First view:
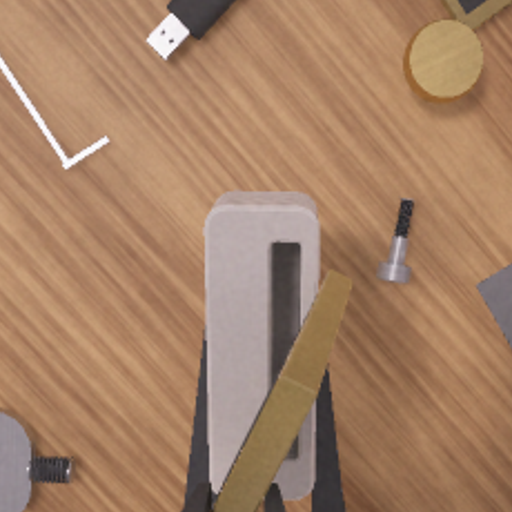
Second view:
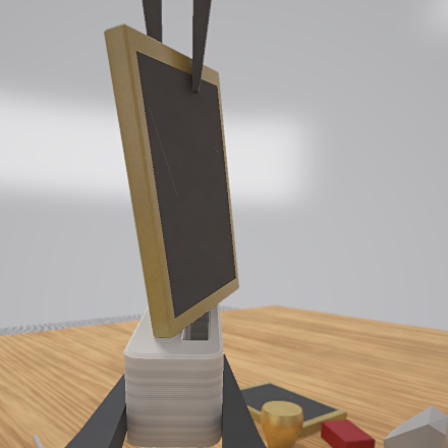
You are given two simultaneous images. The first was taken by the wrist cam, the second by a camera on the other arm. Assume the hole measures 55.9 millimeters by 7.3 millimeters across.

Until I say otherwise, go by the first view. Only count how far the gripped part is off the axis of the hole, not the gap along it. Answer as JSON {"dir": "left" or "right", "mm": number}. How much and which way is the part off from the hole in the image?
{"dir": "right", "mm": 2}
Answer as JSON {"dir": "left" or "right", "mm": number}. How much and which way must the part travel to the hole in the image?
{"dir": "left", "mm": 2}
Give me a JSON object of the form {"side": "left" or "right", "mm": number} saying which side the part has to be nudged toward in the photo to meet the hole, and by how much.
{"side": "left", "mm": 2}
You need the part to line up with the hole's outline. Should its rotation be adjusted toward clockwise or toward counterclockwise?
It should be adjusted toward counterclockwise.
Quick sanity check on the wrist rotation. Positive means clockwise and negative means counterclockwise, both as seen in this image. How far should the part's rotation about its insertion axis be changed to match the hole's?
-25°
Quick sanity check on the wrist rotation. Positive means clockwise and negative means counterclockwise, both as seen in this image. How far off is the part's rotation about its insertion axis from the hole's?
25°
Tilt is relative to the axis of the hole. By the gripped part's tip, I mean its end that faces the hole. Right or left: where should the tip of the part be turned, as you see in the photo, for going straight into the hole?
left
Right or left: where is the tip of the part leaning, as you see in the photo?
right
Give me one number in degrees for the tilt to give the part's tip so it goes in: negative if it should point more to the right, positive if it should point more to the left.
+8°
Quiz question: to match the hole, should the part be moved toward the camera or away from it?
Toward it
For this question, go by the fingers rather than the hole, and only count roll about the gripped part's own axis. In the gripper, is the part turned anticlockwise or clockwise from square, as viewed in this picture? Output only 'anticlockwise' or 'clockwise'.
clockwise
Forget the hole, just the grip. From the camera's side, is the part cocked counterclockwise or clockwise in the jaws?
clockwise
